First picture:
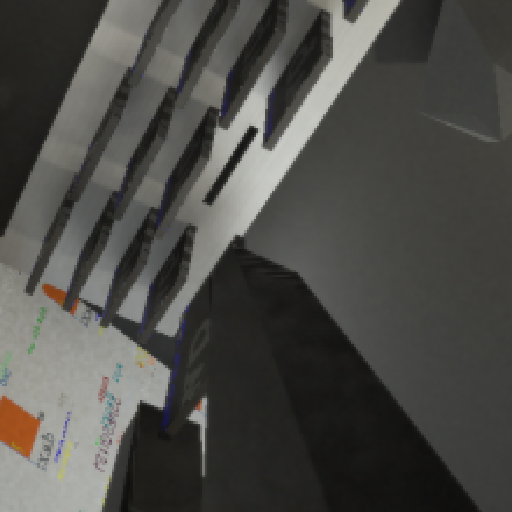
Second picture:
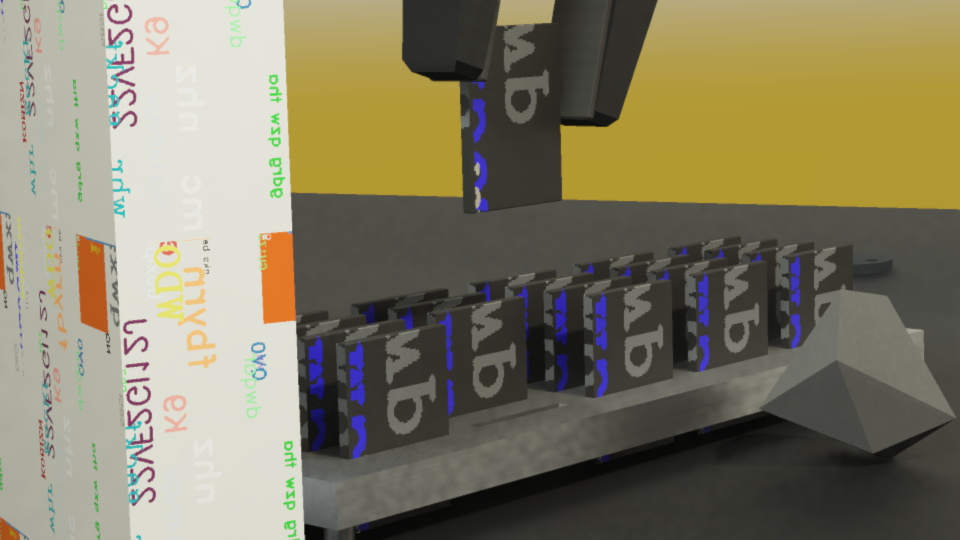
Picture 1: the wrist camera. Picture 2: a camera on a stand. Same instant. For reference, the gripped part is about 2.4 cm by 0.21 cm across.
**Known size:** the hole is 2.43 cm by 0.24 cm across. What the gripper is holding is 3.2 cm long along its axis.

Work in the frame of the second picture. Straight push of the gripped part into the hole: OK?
Yes. It's lined up and straight, so guide it straight in.
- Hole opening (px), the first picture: [230, 166]
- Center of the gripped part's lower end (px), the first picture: [212, 277]
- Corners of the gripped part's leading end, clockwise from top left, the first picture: [236, 233], [246, 237], [190, 317], [181, 313]
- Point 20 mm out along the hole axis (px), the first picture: [221, 221]
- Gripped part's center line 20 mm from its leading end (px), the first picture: [200, 352]
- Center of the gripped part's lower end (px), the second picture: [513, 206]
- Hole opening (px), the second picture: [519, 414]
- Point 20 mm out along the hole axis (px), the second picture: [517, 304]
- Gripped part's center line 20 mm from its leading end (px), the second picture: [510, 93]
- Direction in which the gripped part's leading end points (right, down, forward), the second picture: [0.03, 0.99, 0.13]
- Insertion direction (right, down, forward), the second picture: [0.03, 0.99, 0.13]
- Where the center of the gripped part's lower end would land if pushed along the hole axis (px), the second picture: [519, 415]
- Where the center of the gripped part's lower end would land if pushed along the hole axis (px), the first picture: [229, 167]
